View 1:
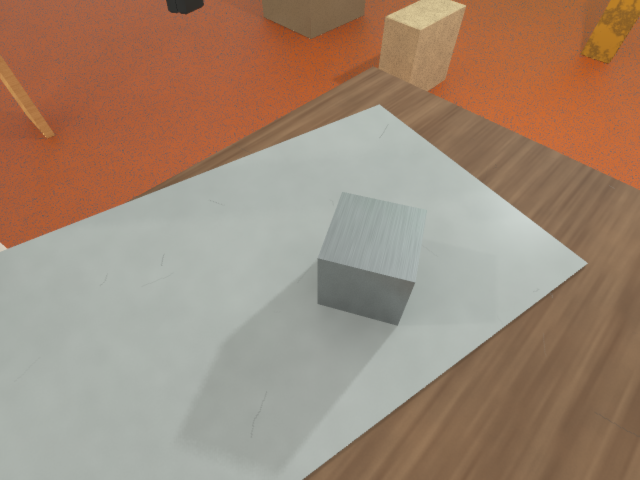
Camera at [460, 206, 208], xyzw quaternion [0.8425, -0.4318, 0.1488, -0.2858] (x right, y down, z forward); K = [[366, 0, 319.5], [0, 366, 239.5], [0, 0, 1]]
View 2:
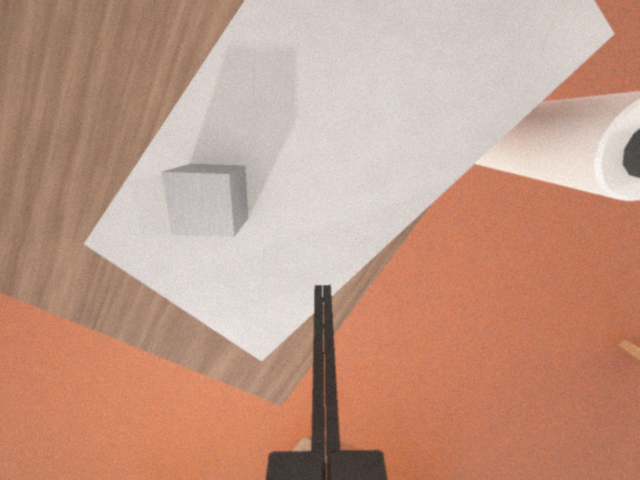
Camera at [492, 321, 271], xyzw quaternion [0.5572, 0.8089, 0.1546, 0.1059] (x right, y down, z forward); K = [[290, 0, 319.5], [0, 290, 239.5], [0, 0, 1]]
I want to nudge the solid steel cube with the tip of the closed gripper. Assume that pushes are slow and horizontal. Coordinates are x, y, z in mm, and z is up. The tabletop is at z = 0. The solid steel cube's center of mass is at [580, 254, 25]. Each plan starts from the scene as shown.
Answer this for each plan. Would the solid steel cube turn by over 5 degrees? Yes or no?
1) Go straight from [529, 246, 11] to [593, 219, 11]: Yes
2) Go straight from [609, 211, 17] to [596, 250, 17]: Yes
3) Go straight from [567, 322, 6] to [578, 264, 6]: No
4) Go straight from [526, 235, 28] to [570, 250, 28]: No
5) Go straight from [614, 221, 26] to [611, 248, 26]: Yes
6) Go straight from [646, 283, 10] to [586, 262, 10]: Yes
